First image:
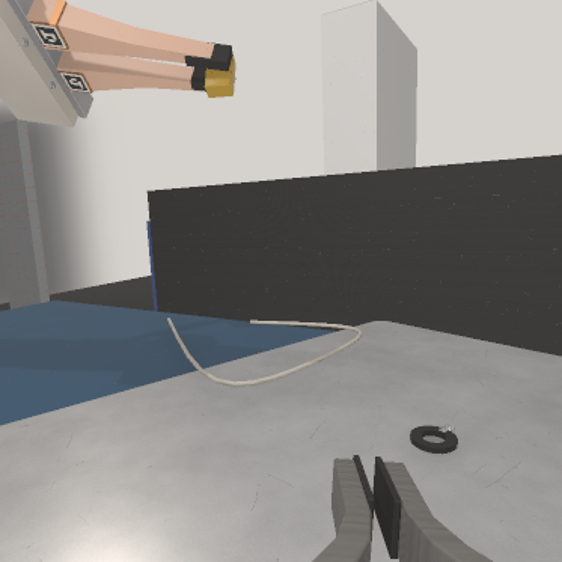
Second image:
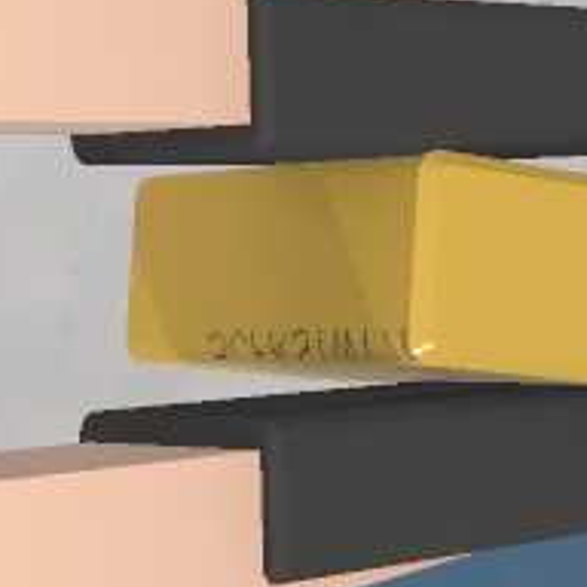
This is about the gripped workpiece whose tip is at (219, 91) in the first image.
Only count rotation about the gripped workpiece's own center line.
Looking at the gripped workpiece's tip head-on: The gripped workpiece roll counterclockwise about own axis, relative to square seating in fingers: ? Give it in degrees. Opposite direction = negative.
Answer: 7.5
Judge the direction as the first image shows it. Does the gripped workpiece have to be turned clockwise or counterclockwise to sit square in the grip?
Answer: clockwise
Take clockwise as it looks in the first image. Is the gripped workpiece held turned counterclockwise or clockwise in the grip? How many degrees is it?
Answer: 7.5° counterclockwise
